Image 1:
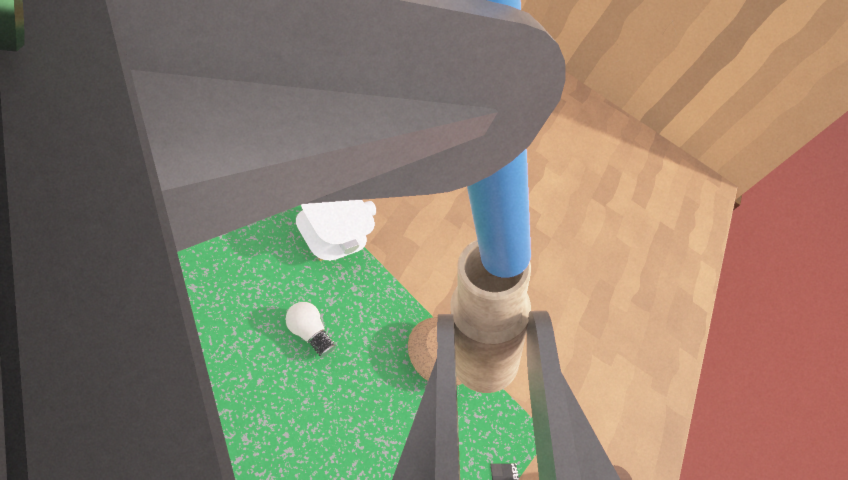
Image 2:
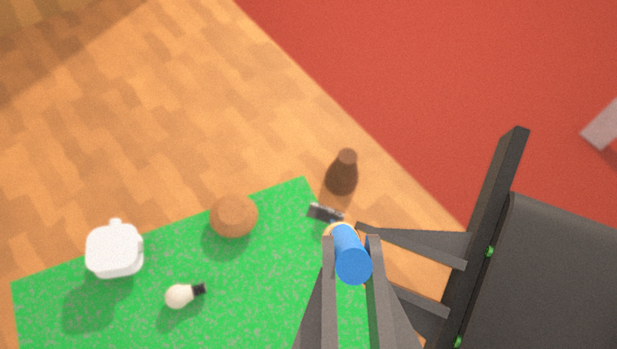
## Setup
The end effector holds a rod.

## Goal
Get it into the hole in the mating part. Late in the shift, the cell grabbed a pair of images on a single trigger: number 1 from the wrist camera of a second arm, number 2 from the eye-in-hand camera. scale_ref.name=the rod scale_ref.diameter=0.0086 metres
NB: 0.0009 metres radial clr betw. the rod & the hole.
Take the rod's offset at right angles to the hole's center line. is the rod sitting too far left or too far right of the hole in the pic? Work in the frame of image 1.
too far right
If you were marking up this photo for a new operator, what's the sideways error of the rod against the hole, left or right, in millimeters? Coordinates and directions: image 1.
Right, 1.8 mm
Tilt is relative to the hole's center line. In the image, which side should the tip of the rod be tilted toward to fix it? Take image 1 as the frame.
Left
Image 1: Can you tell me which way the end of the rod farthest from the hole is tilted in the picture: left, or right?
Left
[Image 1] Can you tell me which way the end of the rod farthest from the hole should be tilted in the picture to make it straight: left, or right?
Right
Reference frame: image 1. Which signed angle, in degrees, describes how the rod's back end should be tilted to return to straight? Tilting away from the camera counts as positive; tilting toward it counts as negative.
+4°
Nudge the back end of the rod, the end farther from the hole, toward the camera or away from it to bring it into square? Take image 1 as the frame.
Away from it
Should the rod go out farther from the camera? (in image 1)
No
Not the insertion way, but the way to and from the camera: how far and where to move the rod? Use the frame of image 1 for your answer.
1.0 mm closer to the camera
